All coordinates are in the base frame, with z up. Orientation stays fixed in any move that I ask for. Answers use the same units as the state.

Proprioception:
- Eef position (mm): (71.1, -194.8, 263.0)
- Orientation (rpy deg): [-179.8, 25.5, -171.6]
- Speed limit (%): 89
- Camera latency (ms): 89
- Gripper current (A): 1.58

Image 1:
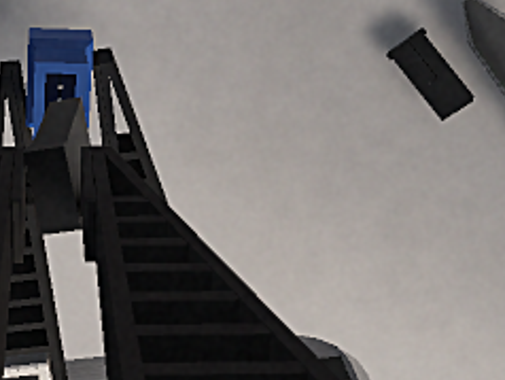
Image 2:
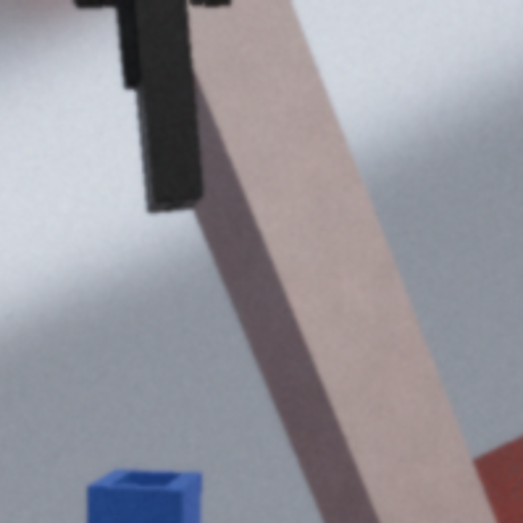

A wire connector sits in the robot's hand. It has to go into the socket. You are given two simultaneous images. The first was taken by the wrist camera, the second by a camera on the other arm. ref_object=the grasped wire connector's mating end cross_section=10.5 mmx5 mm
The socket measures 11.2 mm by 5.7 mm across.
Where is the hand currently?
(71.1, -194.8, 263.0)
